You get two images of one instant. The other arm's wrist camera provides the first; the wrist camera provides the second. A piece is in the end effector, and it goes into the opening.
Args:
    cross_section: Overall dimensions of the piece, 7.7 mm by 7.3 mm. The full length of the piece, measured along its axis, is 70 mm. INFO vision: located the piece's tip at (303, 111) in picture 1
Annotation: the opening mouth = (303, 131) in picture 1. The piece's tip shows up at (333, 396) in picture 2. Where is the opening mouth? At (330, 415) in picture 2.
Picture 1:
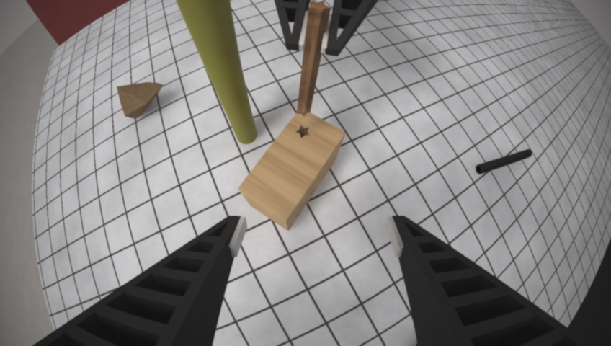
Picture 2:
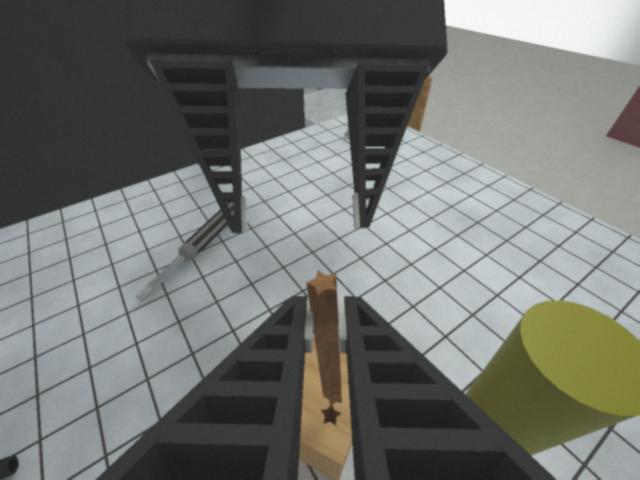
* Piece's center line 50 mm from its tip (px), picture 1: (312, 46)
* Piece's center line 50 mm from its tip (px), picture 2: (327, 327)
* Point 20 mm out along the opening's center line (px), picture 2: (331, 399)
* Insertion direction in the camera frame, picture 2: [0.02, 0.71, 0.71]
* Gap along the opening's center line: 22.9 mm
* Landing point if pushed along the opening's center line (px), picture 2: (332, 415)
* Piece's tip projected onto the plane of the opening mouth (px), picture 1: (302, 131)

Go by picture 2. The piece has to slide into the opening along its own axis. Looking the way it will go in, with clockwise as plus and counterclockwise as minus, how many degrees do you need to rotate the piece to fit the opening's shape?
+24°

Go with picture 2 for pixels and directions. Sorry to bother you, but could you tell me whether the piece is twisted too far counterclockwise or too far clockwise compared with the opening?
Counterclockwise

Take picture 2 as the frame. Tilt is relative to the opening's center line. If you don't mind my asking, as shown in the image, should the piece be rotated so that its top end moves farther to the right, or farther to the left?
Its top end should move 4° farther to the right.

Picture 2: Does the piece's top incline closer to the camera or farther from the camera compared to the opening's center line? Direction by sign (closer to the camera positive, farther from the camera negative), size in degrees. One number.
-1

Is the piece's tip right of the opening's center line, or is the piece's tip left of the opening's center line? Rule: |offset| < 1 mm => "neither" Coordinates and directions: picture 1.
neither
